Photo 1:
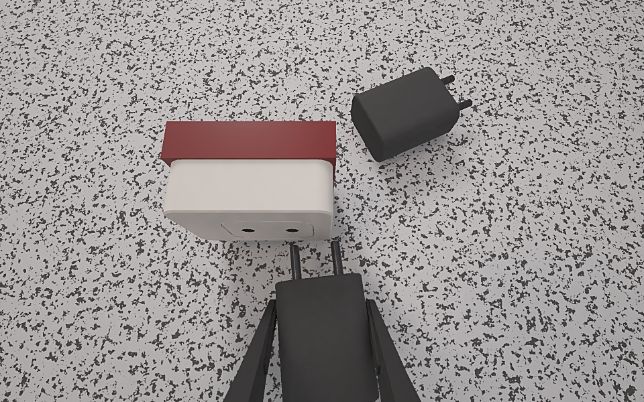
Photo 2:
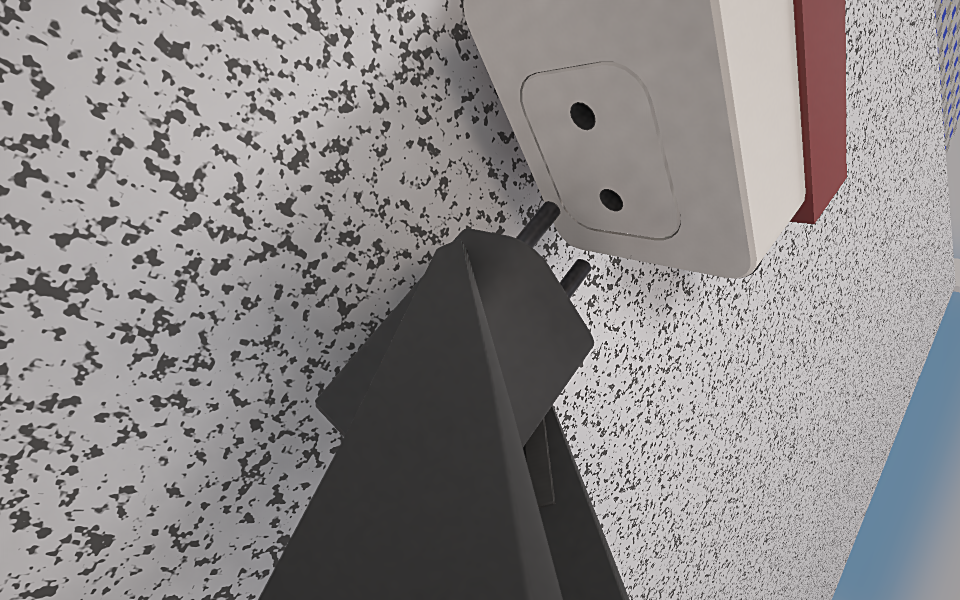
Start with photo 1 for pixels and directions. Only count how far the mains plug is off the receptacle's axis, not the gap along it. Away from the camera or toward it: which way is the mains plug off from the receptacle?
away
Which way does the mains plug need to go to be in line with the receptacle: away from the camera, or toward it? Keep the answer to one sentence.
It needs to go toward the camera.
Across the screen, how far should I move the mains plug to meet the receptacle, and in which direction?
19.9 mm to the left
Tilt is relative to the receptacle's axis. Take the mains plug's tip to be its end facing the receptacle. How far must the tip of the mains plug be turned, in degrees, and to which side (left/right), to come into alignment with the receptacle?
6 degrees, right
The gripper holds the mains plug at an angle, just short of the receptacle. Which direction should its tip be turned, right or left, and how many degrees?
Right, 6 degrees
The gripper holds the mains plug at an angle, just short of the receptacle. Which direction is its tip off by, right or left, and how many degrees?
Left, 6 degrees
